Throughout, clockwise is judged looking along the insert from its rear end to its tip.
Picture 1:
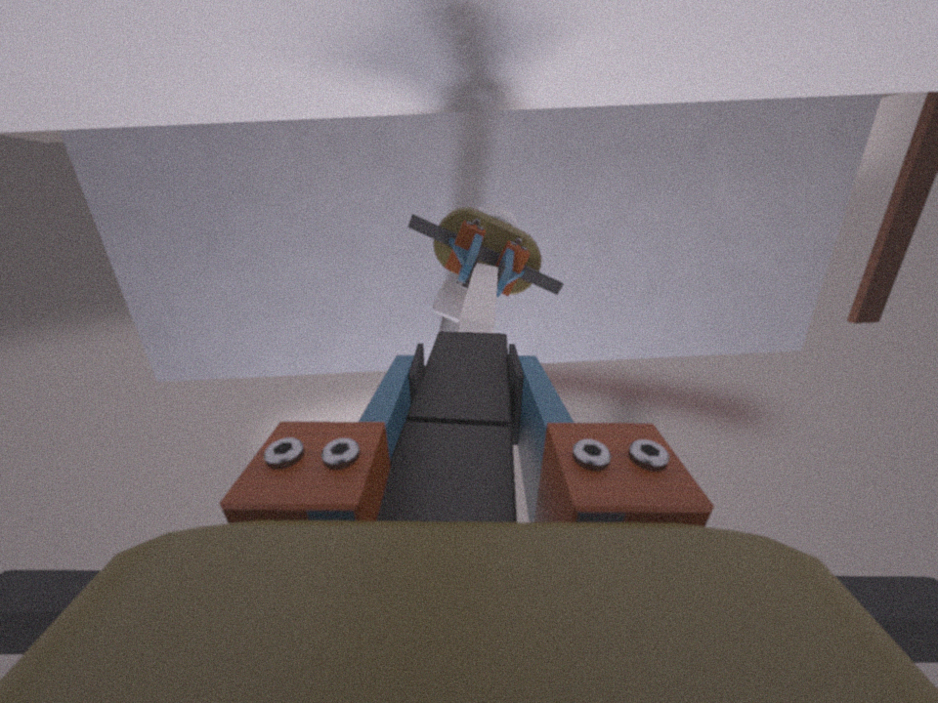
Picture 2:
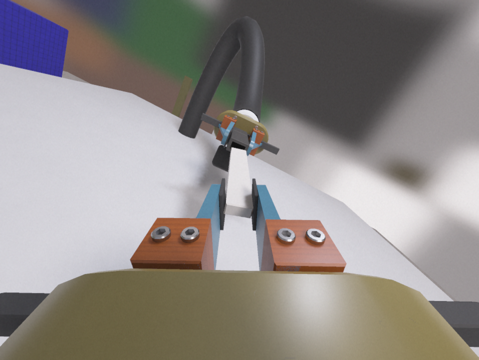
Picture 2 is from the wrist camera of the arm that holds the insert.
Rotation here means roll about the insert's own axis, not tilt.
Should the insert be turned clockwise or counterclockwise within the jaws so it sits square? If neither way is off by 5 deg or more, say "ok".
Counterclockwise

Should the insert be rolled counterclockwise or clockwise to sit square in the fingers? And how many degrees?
12 deg counterclockwise
